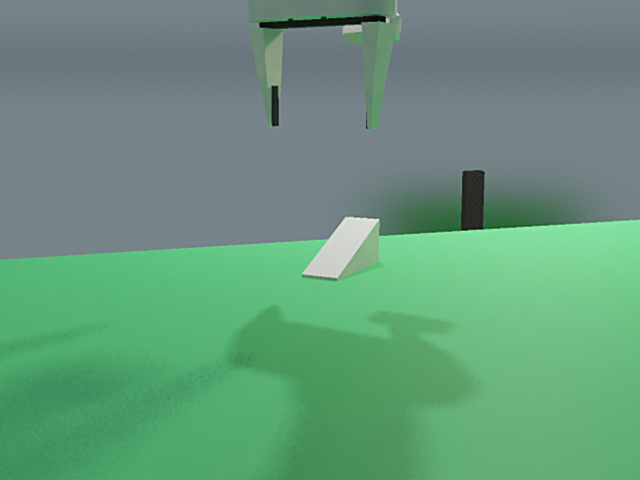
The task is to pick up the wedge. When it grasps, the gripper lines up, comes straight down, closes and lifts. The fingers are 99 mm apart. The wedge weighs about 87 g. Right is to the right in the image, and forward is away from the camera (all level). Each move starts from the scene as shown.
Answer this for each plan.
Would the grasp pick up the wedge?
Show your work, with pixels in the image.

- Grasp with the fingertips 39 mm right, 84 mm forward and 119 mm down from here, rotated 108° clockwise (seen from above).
Open fingertips: (322, 245) and (393, 233)
Their height above the table: 30 mm
Way in: clear.
The fingers overlap it by 11 mm from their tips.
They meet a corner or a slope.
That's too steep for friction to hold.
Answer: No

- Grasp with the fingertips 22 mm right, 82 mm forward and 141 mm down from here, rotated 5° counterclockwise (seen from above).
Open fingertips: (300, 256) and (387, 265)
Their height above the table: 8 mm
Way in: clear.
The fingers overlap it by 20 mm from their tips.
Width at the pads: 38 mm
Once gripped, the pads press on it head-on.
Weight: about 87 g
Center of mass: (348, 251), 12 mm horizontally from the middle of where it's gripped
The pads can hold that.
Answer: Yes
